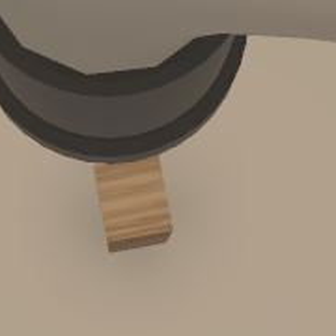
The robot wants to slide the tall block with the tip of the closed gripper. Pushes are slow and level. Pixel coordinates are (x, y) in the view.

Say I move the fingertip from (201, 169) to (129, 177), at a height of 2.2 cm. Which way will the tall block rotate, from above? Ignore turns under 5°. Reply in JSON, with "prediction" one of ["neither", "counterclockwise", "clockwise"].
{"prediction": "counterclockwise"}
